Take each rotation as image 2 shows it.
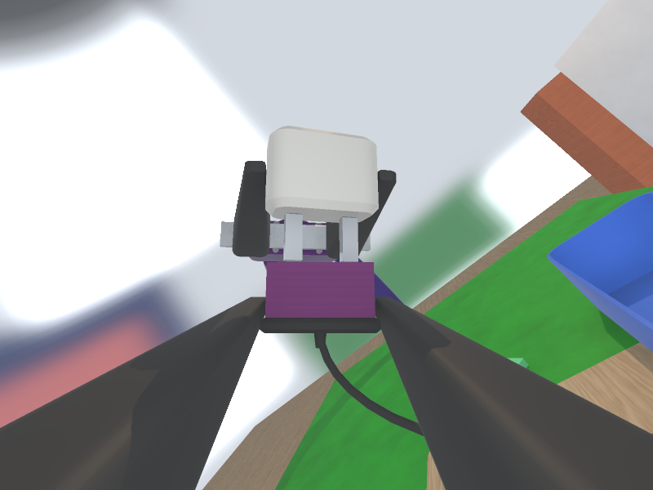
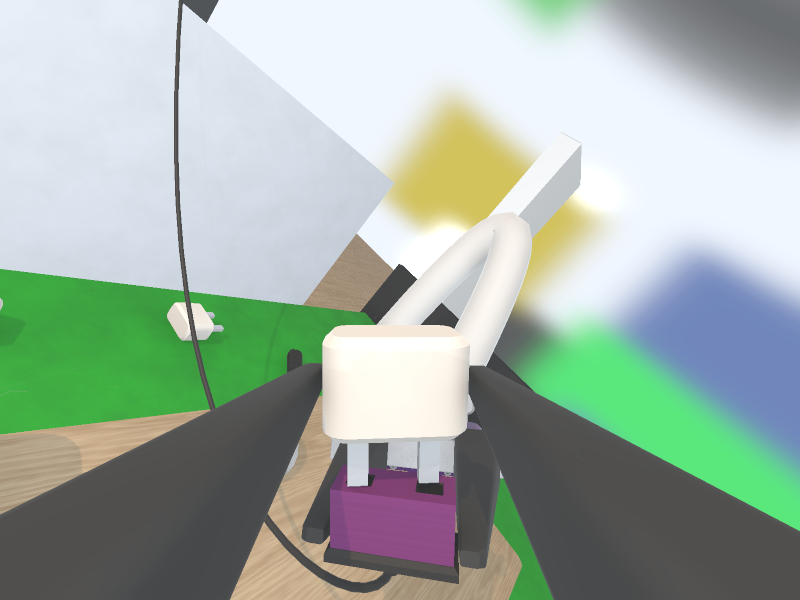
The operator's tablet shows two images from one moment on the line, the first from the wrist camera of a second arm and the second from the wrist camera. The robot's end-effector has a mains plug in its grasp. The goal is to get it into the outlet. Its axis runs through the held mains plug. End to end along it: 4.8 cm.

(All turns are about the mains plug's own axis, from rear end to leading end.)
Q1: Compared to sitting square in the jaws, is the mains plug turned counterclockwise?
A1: Yes

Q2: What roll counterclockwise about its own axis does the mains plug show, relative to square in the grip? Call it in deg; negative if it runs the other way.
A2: +6
